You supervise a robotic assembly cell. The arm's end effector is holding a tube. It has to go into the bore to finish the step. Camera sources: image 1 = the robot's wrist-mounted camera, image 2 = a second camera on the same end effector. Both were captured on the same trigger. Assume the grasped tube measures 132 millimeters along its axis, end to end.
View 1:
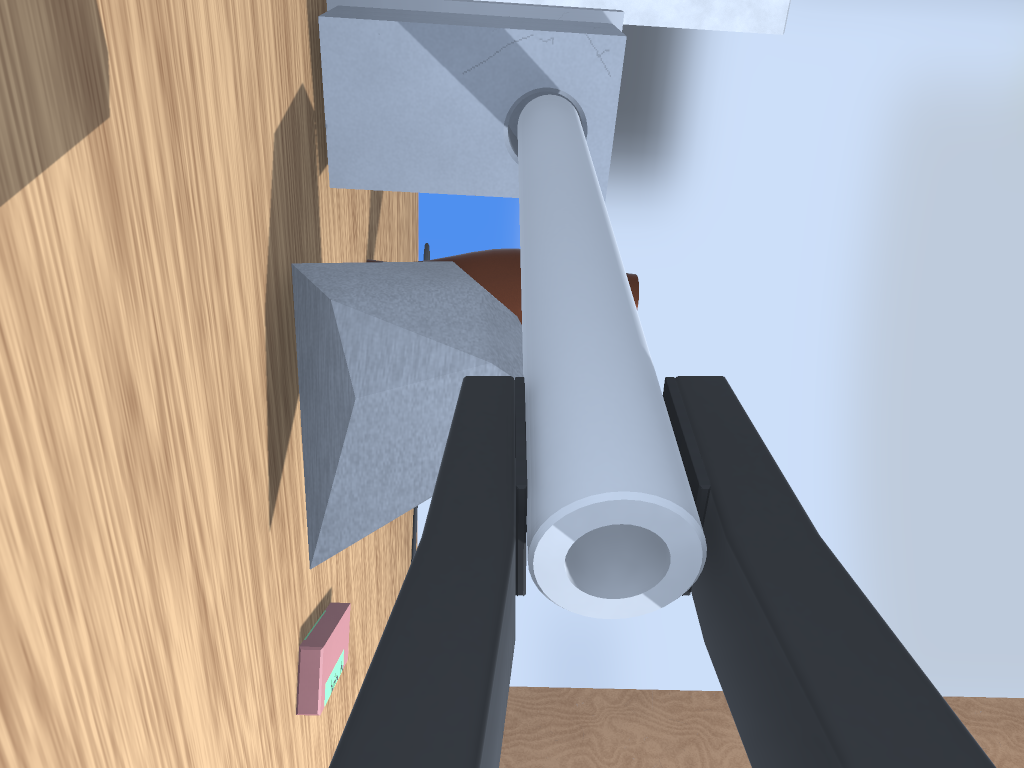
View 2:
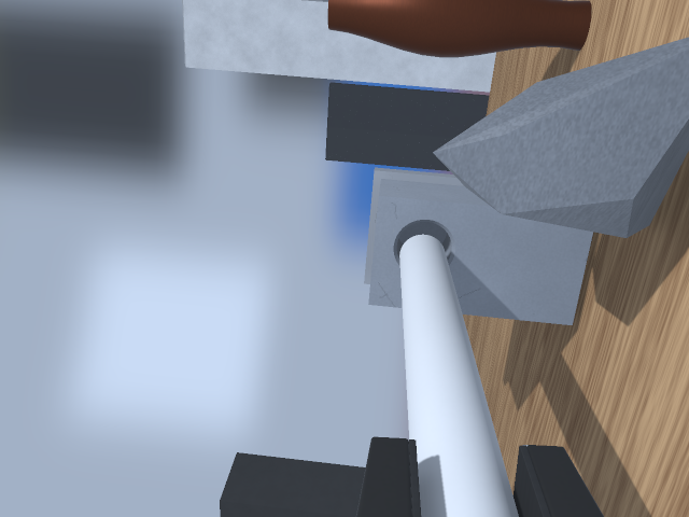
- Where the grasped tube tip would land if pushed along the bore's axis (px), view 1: (548, 124)
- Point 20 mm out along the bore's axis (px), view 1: (550, 155)
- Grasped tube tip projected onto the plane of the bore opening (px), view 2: (422, 253)
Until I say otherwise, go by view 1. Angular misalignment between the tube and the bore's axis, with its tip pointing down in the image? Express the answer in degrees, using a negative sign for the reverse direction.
-1
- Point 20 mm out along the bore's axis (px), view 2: (426, 272)
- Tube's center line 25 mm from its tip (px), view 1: (554, 160)
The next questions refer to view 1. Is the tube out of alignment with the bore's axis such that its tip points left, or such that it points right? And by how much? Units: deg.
Right, 1°
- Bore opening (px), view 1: (545, 132)
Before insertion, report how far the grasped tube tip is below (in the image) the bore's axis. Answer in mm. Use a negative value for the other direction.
-2
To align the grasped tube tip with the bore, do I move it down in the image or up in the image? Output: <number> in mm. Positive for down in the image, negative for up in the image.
2
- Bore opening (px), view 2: (424, 249)
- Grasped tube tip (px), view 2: (422, 256)
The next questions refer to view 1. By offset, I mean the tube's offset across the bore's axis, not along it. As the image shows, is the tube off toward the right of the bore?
Yes
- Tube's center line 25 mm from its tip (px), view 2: (427, 285)
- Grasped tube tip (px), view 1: (548, 127)
